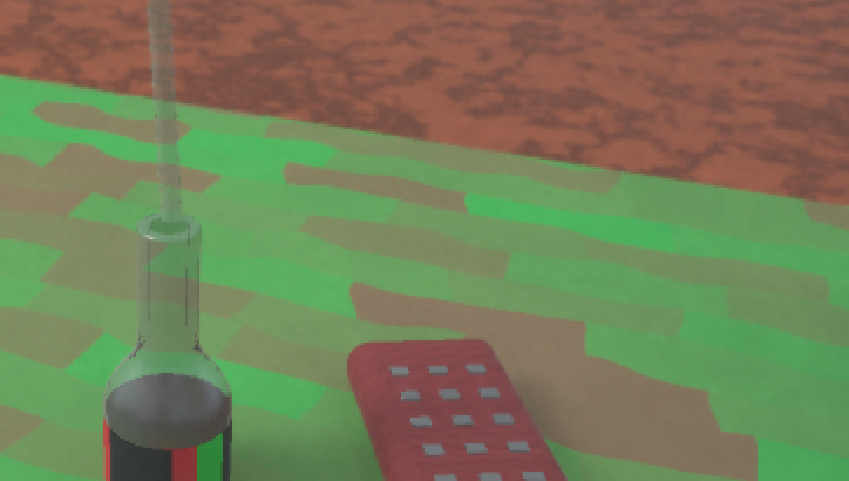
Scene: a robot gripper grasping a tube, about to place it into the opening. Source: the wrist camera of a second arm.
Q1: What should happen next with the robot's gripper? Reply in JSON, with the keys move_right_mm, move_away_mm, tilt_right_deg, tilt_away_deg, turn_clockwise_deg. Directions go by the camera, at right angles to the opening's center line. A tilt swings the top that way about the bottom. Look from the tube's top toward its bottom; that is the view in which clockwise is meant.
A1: {"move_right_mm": -0.7, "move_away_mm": -3.3, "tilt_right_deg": 3, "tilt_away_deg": 6, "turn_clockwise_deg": 0}
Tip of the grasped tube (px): [171, 217]
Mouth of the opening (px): [168, 225]
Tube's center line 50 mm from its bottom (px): [160, 20]
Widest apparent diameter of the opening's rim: 39 px
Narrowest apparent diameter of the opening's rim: 18 px
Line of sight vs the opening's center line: 63°
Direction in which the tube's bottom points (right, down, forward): [0.05, 0.83, 0.55]

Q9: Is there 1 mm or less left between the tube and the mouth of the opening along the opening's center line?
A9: Yes
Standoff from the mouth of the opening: 0 mm
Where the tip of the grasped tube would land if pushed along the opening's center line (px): [171, 219]
